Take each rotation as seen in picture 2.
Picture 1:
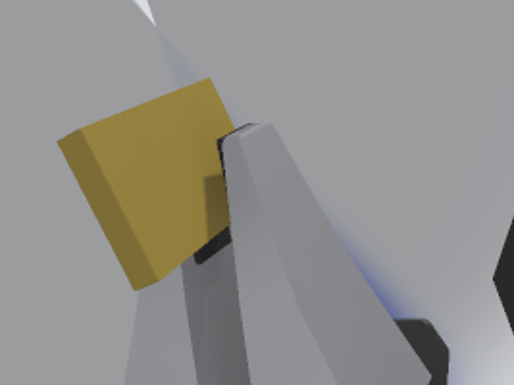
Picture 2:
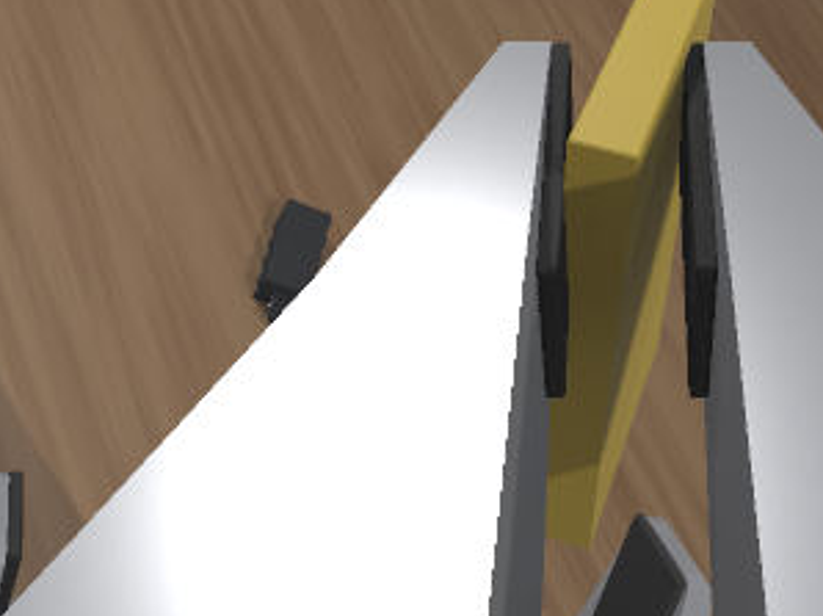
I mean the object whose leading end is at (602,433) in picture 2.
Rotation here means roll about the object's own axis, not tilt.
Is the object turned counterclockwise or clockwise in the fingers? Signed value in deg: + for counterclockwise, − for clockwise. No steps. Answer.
-16
